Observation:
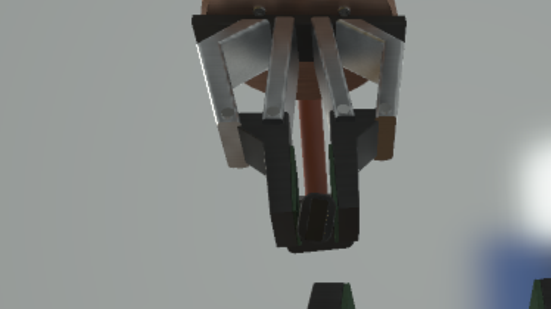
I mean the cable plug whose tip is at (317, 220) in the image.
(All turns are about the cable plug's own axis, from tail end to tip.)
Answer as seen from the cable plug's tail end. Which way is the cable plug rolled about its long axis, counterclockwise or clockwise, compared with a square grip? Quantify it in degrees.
counterclockwise, 13°
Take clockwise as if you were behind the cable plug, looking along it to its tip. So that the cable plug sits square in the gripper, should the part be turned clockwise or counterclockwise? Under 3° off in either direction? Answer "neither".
clockwise
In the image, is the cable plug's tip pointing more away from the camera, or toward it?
toward
